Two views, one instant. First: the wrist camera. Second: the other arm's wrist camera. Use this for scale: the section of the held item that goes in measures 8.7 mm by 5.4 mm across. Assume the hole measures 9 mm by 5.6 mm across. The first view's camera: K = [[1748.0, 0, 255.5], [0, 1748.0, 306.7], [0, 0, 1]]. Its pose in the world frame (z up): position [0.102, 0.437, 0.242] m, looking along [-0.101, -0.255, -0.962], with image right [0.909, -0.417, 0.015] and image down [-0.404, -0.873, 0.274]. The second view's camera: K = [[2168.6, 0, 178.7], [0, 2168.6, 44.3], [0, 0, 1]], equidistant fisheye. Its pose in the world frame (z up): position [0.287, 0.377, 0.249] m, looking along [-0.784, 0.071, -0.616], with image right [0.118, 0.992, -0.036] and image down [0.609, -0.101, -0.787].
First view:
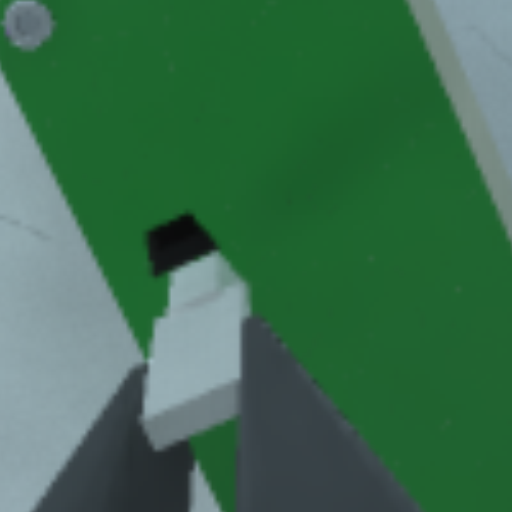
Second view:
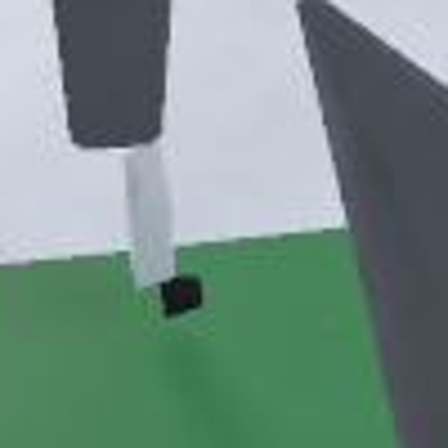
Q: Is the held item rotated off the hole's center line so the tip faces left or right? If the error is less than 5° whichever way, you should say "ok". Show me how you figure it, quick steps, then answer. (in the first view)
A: Tip at (204, 281)
30 mm back along its center line: (200, 360)
If it were straight, that would be at (200, 360)
The difference has a component of 0.0 px right
At about 10.11 px/mm, that's 0.0 / 10.11 = 0.0 mm
Its tail end leans asin(0.0 / 30) = 0° that way
So: ok
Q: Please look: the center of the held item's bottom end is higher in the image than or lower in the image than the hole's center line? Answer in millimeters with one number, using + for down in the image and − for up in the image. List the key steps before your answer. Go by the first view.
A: Tip at (204, 281), hole at (176, 242)
Gap along the axis ≈ 7.7 mm
Pushed straight in, it lands at (205, 264)
Its miss has a component of 22.0 px down in the image
Scale that way ≈ 8.12 px/mm
Offset = 22.0 / 8.12 = 2.7 mm
So: 2.7
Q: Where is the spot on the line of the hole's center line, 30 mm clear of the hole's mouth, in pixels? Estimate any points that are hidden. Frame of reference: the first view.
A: (168, 312)
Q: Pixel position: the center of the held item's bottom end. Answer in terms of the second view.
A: (152, 266)
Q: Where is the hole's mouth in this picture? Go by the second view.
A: (181, 293)
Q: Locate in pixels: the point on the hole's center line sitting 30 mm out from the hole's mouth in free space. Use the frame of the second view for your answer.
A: (173, 127)
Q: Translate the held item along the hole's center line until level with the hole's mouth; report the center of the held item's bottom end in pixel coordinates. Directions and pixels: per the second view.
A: (155, 306)
